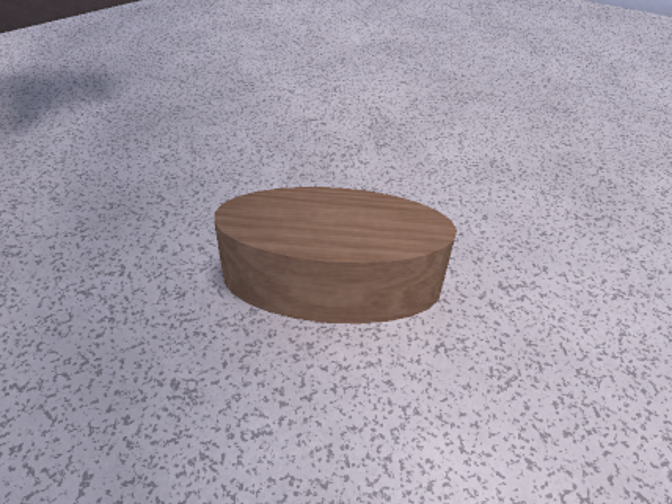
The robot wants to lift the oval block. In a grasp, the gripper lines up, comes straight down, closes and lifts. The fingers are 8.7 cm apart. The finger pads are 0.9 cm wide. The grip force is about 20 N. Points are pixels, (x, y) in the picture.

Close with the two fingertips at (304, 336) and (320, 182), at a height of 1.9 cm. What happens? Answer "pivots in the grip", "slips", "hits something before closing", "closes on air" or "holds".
holds
